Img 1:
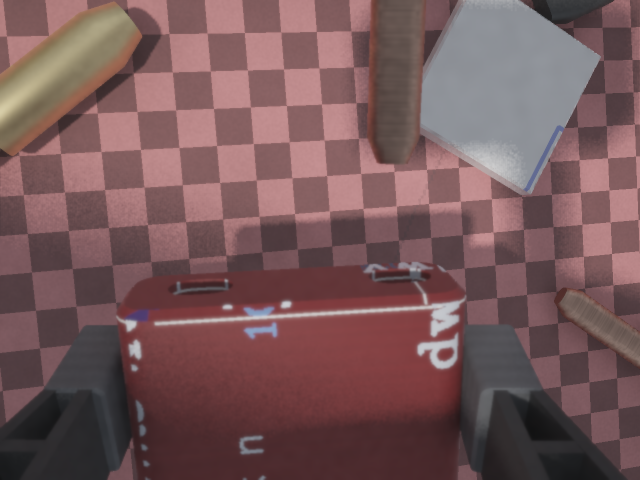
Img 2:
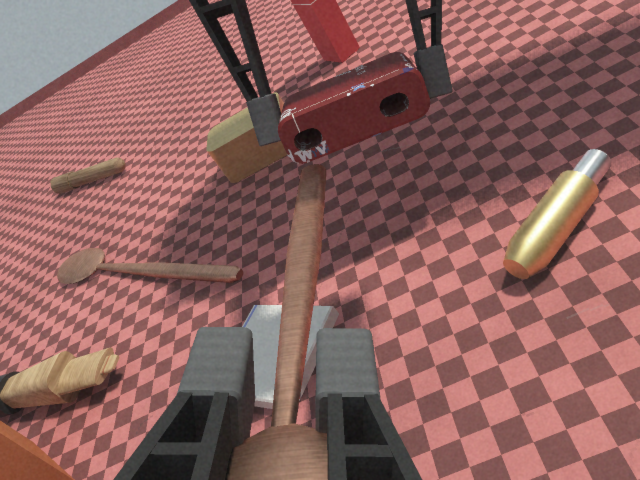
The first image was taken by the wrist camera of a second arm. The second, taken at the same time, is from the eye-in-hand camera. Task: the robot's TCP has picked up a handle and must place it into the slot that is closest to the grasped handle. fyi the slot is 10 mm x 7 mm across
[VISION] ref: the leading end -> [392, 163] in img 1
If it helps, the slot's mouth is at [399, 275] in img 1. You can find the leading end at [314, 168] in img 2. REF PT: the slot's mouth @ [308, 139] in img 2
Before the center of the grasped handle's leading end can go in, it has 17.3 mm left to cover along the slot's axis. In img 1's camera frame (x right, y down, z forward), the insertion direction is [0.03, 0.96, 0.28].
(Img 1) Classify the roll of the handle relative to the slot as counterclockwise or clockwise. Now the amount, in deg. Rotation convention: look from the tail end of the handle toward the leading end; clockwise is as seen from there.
10 deg clockwise

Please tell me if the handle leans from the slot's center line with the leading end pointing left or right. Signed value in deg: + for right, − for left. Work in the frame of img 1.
-2

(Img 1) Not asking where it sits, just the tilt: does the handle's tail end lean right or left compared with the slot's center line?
right

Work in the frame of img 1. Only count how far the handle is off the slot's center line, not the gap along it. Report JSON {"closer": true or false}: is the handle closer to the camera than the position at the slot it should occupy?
{"closer": false}

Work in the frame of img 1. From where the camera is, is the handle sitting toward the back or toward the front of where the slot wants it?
back

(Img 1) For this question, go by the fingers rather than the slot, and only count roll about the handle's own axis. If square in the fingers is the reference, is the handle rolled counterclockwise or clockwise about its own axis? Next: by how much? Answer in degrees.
13 deg counterclockwise
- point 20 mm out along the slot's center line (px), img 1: [401, 149]
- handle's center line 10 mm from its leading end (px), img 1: [394, 98]
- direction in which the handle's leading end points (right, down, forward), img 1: [-0.01, 0.96, 0.27]
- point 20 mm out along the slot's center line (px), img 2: [306, 157]
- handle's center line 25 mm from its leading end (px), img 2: [310, 198]
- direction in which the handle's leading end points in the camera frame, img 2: [0.03, -0.45, 0.89]
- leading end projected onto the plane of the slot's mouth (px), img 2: [314, 153]
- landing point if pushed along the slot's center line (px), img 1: [391, 265]

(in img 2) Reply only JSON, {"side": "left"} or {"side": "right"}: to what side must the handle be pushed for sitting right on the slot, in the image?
{"side": "left"}

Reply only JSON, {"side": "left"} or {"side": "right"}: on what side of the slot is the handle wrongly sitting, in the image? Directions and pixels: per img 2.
{"side": "right"}
